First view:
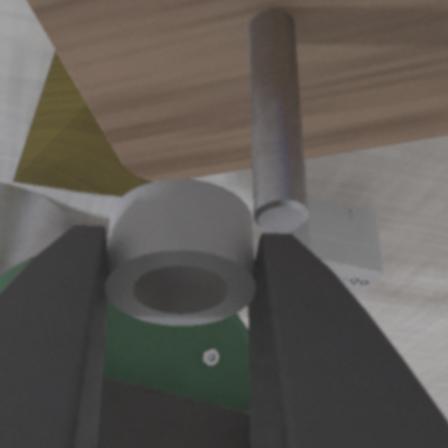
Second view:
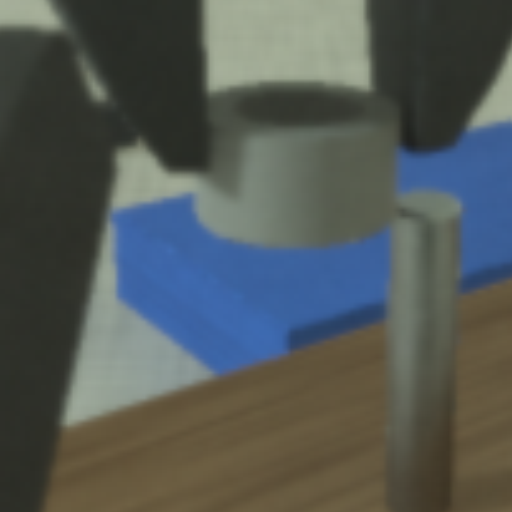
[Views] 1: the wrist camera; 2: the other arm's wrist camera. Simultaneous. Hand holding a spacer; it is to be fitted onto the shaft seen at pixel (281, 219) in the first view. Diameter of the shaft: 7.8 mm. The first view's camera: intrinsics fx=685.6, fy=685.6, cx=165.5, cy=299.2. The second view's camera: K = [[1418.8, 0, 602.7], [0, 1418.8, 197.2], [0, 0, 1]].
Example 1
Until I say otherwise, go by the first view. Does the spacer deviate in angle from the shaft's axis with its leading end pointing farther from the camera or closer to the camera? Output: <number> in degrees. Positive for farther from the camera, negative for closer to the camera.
+2
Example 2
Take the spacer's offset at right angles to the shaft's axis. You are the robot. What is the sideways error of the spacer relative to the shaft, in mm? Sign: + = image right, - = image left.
-14.2 mm
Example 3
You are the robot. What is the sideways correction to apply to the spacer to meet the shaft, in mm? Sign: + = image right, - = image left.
+14.2 mm
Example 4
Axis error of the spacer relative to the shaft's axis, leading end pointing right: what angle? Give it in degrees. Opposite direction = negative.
-1
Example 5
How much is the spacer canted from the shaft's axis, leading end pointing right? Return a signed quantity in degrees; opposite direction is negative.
-1
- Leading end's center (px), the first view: (180, 222)
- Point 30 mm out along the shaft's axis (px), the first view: (291, 425)
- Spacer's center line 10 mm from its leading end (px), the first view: (180, 282)
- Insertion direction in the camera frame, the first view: [0.04, -0.89, 0.46]
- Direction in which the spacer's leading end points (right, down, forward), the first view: [0.02, -0.87, 0.49]
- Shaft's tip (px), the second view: (426, 201)
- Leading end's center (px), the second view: (298, 213)
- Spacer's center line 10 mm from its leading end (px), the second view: (298, 120)
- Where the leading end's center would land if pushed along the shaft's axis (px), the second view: (298, 218)
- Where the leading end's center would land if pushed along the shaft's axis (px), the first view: (180, 219)
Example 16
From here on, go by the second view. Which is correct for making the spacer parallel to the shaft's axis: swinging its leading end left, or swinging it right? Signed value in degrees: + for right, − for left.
0
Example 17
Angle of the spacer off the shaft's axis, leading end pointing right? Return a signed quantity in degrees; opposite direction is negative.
0
